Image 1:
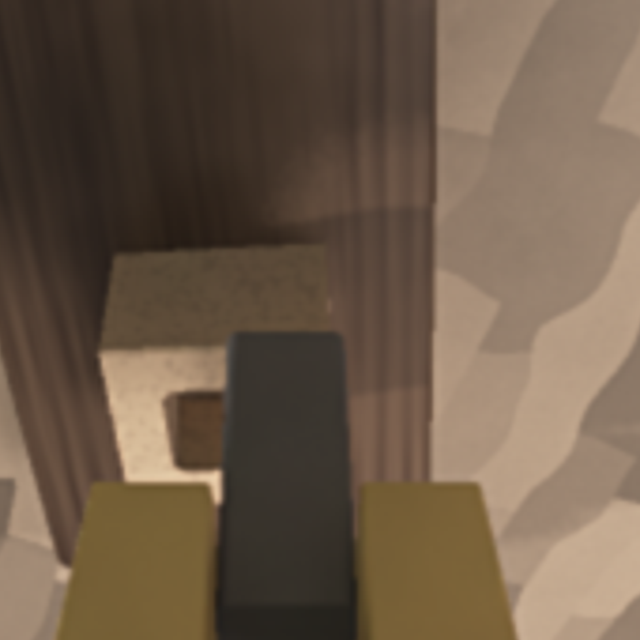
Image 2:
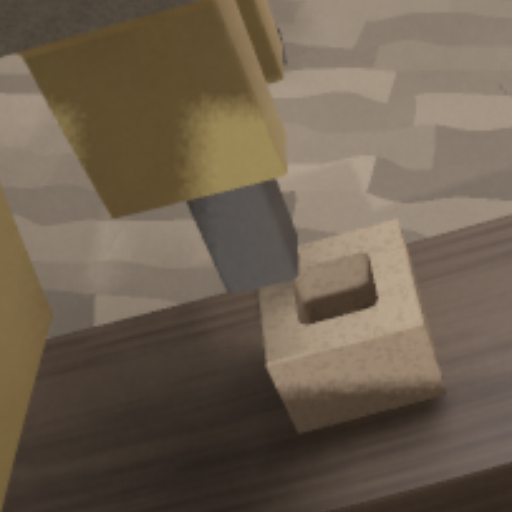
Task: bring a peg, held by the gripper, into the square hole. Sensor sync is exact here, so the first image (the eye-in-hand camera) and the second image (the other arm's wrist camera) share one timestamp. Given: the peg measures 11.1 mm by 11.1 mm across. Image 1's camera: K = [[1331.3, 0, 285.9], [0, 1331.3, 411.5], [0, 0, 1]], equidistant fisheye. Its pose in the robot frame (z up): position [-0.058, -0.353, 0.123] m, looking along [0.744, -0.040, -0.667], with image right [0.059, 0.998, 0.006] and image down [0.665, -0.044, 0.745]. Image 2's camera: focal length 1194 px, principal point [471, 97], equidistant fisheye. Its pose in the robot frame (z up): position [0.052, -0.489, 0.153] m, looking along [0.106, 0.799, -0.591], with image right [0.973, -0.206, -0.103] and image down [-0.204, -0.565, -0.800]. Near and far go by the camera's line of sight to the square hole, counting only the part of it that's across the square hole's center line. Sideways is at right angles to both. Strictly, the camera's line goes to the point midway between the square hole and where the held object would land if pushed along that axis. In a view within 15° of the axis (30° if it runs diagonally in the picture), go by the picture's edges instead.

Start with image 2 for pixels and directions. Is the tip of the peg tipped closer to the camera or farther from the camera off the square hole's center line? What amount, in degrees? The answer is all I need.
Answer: 0.0 degrees
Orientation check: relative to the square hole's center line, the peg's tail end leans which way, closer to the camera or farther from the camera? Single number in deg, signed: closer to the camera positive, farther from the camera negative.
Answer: 0.0
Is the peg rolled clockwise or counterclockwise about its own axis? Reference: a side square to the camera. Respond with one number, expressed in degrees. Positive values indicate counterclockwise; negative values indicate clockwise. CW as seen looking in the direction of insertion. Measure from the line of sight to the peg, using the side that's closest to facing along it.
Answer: -14.6
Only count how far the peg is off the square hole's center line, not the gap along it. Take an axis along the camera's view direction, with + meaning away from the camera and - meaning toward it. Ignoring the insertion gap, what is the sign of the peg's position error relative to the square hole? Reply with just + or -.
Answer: +
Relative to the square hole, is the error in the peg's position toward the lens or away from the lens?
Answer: Away from the lens
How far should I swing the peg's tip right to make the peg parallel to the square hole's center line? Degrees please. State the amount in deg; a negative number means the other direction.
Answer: 0.0
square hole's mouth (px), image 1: [223, 431]
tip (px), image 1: [285, 375]
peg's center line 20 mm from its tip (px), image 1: [286, 531]
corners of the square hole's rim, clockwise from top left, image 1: [159, 391], [277, 386], [284, 468], [173, 473]
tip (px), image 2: [261, 260]
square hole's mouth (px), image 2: [334, 287]
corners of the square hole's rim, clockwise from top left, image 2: [290, 270], [367, 249], [379, 305], [298, 327]
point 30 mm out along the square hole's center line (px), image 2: [275, 128]
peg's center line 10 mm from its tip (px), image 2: [241, 212]
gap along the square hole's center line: 2 mm
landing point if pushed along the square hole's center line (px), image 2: [266, 272]
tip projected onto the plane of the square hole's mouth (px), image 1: [285, 358]
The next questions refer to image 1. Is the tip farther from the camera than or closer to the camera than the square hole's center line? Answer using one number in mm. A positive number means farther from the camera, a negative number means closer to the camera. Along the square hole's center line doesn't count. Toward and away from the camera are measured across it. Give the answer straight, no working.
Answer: -10
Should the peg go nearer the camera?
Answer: No
